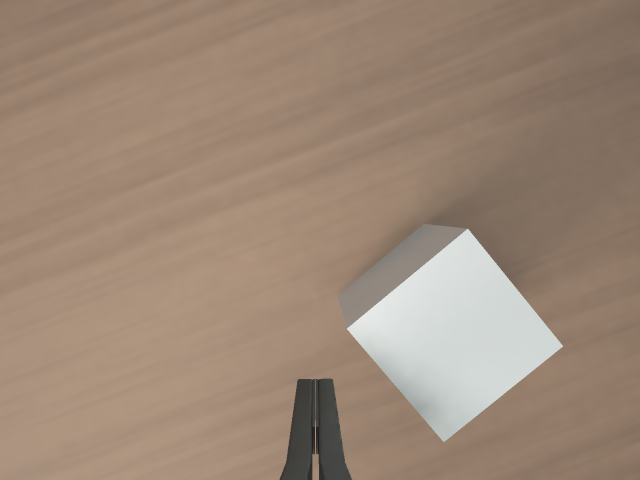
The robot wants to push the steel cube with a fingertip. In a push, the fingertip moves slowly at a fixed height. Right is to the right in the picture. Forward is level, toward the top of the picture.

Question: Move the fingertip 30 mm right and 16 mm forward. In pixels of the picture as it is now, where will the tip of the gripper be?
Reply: (403, 344)

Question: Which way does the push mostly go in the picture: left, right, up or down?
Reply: right

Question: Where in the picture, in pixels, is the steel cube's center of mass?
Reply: (432, 316)

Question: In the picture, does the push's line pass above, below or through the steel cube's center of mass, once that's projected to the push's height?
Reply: Through it

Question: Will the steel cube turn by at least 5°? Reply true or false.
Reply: false

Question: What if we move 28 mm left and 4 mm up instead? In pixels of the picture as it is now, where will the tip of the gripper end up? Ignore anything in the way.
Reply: (230, 399)

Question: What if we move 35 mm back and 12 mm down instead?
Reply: (315, 467)
